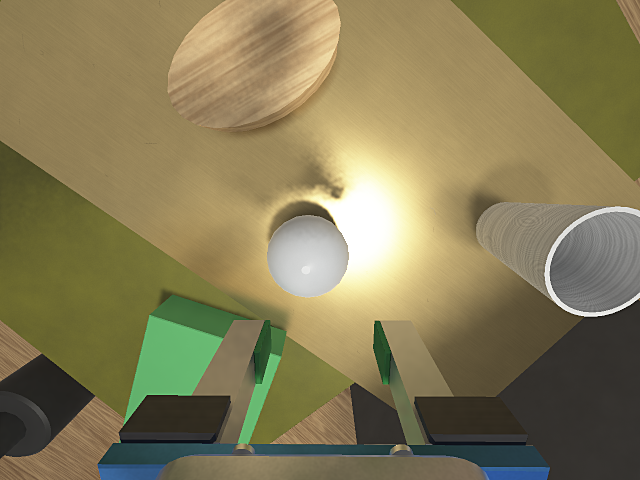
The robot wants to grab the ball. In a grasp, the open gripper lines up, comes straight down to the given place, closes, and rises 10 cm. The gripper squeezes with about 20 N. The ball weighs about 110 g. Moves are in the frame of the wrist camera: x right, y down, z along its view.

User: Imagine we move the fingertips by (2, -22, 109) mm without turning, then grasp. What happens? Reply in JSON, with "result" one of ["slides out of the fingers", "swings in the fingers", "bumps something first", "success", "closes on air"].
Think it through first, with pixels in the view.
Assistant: Open fingertips: (296, 263) and (351, 263)
Their height above the table: 57 mm
Way in: a finger hits the ball at (294, 269).
Answer: {"result": "bumps something first"}

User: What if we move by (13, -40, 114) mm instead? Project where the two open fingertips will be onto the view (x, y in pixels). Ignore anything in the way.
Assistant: (310, 241) and (364, 241)

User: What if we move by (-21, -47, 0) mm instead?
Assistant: (221, 225) and (323, 225)

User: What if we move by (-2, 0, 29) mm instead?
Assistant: (276, 316) and (360, 316)

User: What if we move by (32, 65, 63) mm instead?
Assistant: (337, 403) and (406, 404)
